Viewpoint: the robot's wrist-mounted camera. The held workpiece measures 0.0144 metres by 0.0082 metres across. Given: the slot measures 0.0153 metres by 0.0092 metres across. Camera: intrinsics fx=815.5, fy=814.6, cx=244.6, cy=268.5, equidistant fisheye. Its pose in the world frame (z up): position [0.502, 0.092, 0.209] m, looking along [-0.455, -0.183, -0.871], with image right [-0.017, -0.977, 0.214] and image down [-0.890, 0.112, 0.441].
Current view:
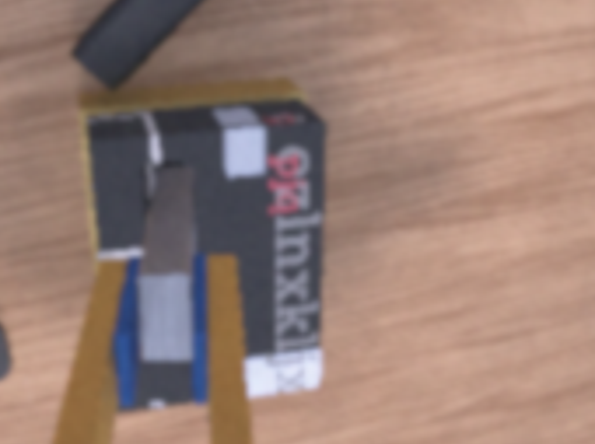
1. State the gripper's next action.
Tilt the held workpiece's tail end 8 degrees to the right and 5 degrees further from the camera, pivoting on its tip. Shift the held workpiece 1.9 mm to the left and 2.8 mm further from the camera. Then slide it straight in.
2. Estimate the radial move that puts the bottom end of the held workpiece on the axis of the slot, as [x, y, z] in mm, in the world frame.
[-3.2, 1.1, 0.0]
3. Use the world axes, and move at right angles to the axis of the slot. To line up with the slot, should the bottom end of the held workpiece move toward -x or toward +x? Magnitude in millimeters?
-x, 3.2 mm
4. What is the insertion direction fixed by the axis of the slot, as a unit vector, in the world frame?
[0.00, 0.00, -1.00]
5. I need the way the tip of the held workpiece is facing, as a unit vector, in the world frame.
[-0.05, -0.16, -0.99]
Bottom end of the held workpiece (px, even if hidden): [175, 200]
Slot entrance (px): [164, 193]
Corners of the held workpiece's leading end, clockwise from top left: [157, 169], [192, 169], [193, 229], [159, 230]
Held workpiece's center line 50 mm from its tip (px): [166, 307]
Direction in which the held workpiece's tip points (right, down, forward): [-0.05, -0.41, 0.91]
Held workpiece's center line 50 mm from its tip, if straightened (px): [220, 317]
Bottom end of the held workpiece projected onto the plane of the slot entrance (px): [168, 179]
